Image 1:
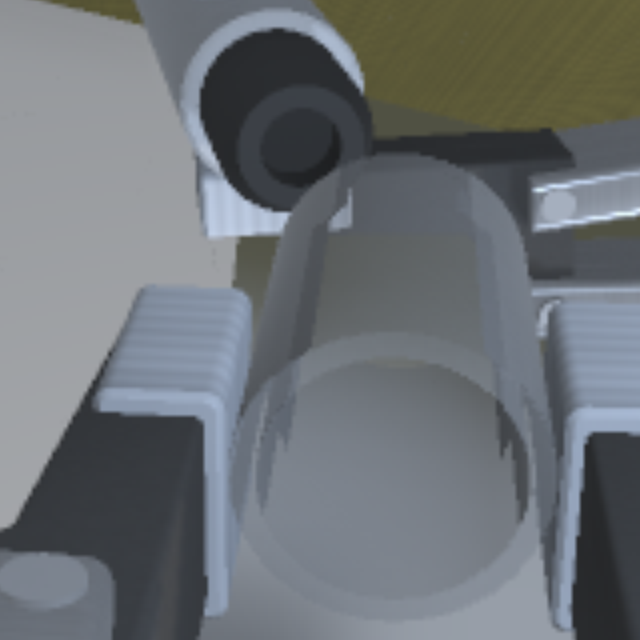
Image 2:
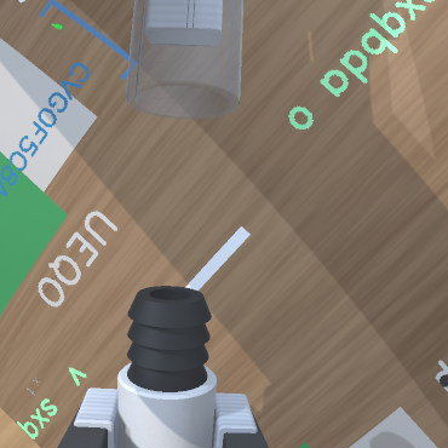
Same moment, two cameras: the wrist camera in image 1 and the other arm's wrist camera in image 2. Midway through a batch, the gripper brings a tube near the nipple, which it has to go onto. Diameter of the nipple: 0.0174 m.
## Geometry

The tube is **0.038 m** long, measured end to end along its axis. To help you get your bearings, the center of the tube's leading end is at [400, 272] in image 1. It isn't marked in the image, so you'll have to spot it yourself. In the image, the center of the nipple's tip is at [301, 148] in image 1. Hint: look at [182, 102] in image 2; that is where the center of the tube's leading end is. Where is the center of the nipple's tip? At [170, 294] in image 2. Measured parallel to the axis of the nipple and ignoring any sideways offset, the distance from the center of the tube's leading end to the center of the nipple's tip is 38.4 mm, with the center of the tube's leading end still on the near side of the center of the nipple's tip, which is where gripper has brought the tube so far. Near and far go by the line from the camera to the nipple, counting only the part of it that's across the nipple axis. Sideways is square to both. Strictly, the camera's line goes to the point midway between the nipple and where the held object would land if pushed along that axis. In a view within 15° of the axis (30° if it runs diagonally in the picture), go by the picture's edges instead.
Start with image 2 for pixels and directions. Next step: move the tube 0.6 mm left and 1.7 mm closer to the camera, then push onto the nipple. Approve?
Not yet. That move goes the wrong way. Tilt the tube's tail end 14° closer to the camera, pivoting on its leading end. Shift the tube 0.6 mm left and 1.7 mm farther from the camera. Then push it straight on.
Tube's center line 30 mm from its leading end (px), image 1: [394, 430]
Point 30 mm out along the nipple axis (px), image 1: [360, 246]
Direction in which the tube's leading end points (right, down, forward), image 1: [-0.03, -0.30, 0.95]
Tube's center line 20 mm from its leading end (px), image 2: [188, 13]
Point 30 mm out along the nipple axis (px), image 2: [177, 145]
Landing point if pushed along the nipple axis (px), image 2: [173, 296]
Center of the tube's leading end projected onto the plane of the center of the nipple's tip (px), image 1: [317, 141]
